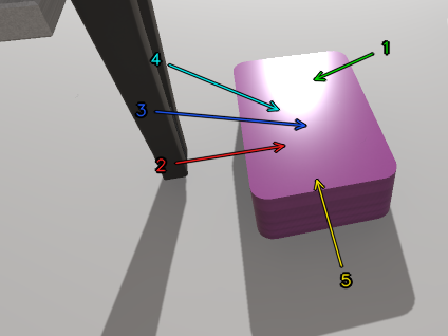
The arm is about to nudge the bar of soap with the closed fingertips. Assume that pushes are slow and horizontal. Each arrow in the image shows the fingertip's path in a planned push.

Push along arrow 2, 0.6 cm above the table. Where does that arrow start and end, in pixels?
From (175, 163) to (283, 145)

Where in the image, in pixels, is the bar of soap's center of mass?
(306, 133)

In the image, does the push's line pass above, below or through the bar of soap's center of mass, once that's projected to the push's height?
Through it

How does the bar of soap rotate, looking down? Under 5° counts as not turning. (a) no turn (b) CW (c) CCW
a
